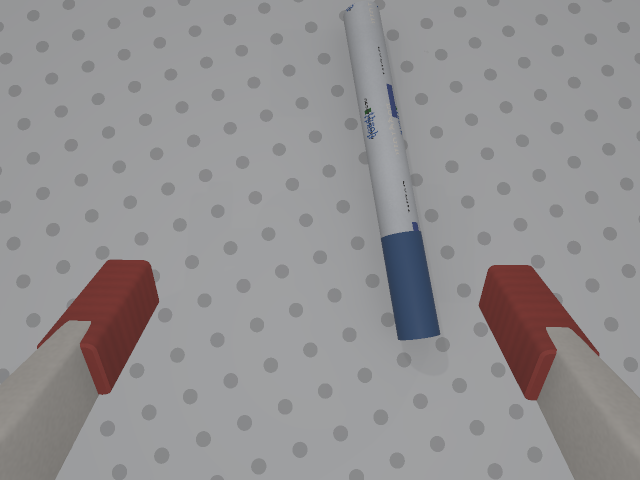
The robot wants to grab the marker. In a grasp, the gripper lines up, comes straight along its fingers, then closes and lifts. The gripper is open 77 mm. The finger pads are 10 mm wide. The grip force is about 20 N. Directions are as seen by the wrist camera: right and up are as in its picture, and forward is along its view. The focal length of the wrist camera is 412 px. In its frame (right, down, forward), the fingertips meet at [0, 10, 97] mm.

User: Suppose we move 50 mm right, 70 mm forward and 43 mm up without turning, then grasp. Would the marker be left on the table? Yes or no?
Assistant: No
